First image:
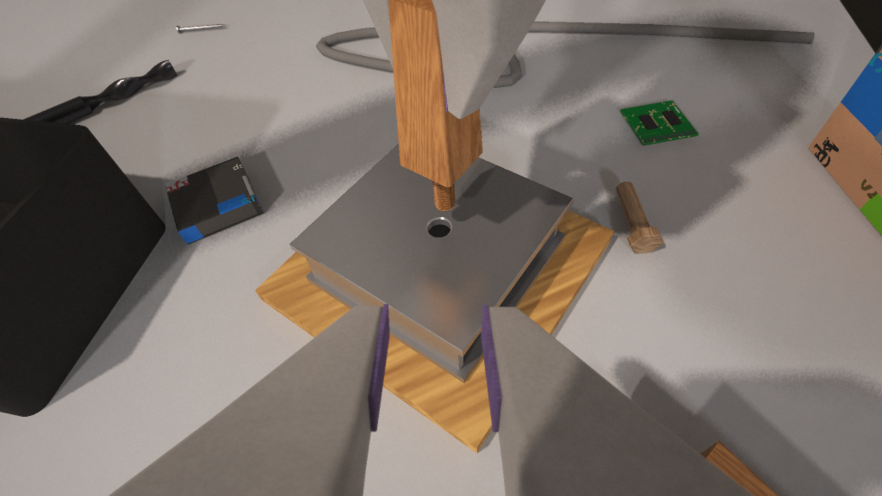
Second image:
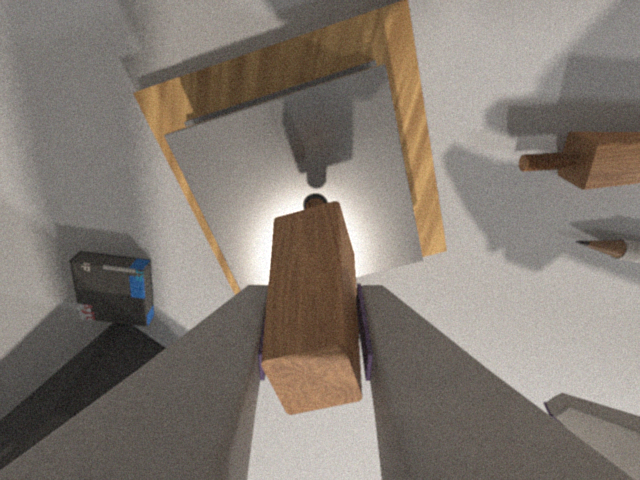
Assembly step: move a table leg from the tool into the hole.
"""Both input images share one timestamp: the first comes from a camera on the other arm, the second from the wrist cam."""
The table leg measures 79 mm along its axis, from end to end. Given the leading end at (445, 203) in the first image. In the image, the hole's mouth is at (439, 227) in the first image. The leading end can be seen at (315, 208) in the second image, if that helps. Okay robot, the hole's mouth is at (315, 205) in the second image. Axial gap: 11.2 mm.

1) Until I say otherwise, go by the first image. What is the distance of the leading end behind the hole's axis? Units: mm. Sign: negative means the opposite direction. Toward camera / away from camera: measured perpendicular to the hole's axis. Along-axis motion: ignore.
2.0

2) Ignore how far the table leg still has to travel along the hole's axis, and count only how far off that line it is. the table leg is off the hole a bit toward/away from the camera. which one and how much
away, 2.0 mm

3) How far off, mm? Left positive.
-3.1 mm

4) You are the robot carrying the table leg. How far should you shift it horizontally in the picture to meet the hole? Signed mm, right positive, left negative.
-3.1 mm
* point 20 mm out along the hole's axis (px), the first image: (435, 192)
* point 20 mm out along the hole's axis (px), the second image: (315, 227)
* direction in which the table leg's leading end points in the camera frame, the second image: [-0.01, -0.48, 0.88]
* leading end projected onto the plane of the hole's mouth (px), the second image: (315, 196)
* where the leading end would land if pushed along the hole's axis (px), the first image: (446, 222)
